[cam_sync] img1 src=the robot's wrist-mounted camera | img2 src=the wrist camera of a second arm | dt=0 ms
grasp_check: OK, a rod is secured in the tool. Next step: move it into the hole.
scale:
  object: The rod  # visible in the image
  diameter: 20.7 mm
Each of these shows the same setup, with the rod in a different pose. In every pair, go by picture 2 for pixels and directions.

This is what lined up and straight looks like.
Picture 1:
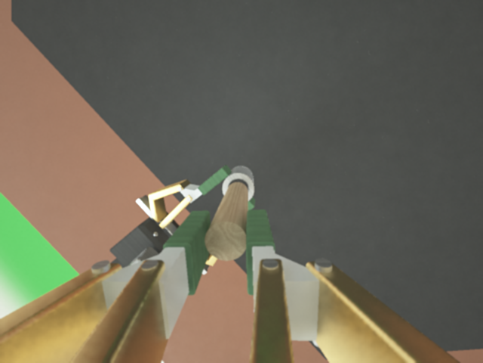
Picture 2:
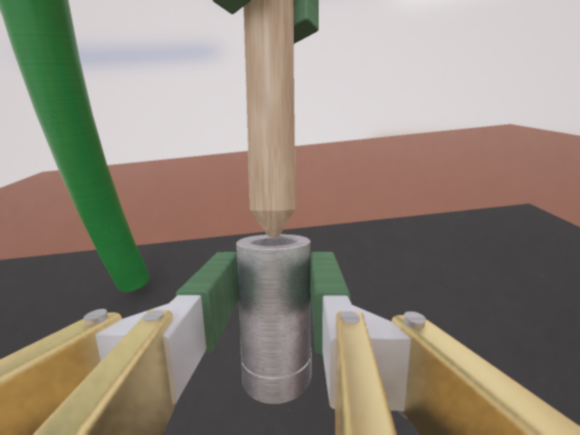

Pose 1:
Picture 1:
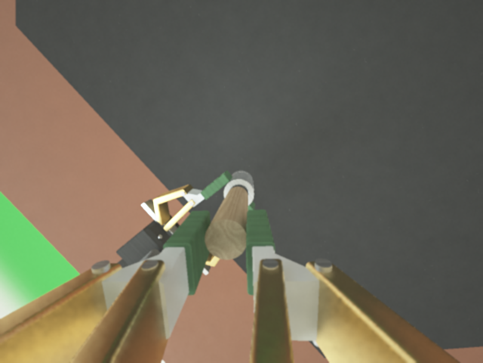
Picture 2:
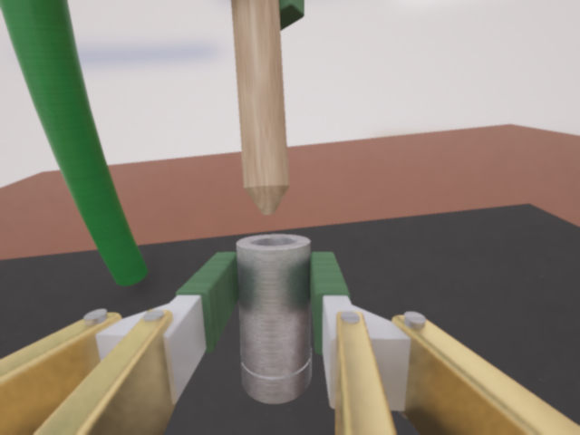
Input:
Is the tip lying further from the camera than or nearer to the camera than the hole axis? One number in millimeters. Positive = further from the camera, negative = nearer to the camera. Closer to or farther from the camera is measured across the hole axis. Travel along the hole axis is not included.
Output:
2

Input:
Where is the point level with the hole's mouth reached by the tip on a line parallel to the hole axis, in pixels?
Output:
[269, 239]

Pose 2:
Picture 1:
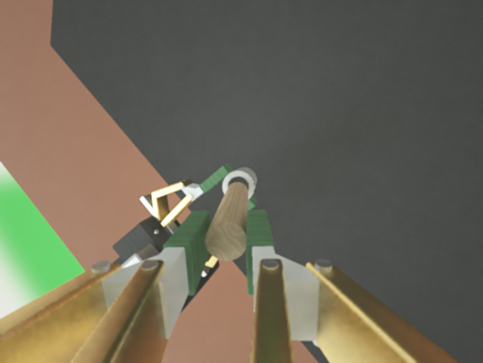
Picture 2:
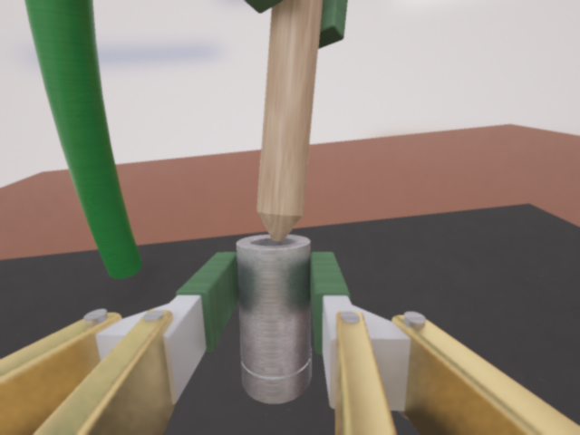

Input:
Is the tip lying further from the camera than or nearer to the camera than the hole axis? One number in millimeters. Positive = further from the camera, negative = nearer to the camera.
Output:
-2

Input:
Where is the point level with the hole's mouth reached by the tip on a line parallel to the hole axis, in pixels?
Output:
[277, 241]
